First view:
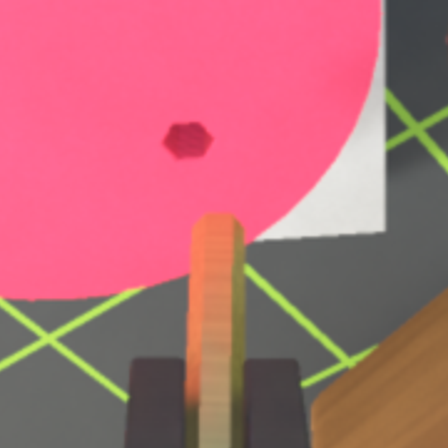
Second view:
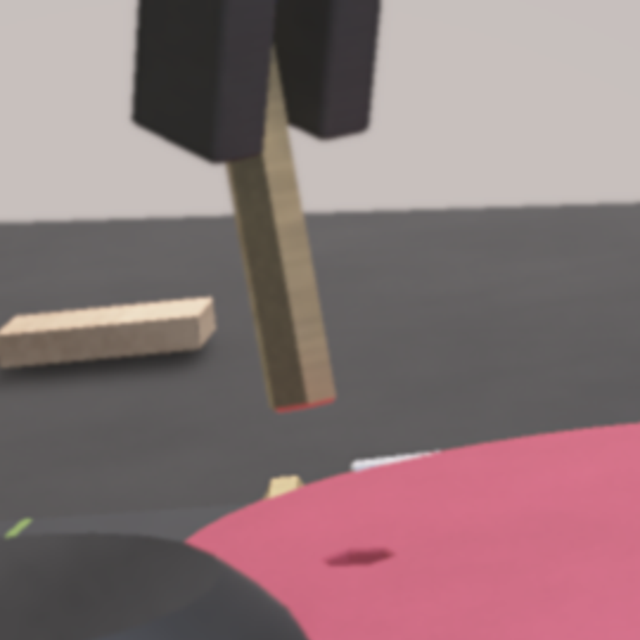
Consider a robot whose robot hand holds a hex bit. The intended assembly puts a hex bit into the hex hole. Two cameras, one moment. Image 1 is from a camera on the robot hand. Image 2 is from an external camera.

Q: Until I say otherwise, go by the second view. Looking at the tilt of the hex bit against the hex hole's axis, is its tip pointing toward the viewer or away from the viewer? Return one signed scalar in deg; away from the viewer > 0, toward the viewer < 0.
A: -6

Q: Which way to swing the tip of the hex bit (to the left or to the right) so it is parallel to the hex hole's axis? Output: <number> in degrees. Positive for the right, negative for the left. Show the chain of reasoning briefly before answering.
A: Tip at (303, 406)
20 mm back along its center line: (262, 180)
If it were straight, that would be at (278, 179)
The difference has a component of 15.8 px to the left
At about 11.48 px/mm, that's 15.8 / 11.48 = 1.4 mm
Its back end leans asin(1.4 / 20) = 4° that way, so its tip points to the right
Answer: -4

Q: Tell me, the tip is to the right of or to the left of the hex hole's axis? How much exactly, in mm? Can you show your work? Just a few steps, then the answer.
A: Tip at (303, 406), hex hole at (358, 557)
Gap along the axis ≈ 14.5 mm
Pushed straight in, it lands at (321, 565)
Its miss has a component of 37.9 px to the left
Scale that way ≈ 11.07 px/mm
Offset = 37.9 / 11.07 = 3.4 mm
Answer: Left, 3.4 mm
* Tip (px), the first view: (218, 225)
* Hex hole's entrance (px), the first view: (188, 142)
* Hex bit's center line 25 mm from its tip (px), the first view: (214, 404)
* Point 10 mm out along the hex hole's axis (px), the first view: (187, 195)
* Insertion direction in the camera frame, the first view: [0.02, -0.73, 0.69]
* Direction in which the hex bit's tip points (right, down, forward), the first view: [0.04, -0.81, 0.59]
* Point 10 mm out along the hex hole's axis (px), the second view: (346, 448)
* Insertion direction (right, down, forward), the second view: [0.12, 0.94, 0.31]
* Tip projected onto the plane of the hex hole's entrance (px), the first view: (218, 147)

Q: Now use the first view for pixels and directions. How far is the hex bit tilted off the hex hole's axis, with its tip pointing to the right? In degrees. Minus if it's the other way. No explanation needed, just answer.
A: +1
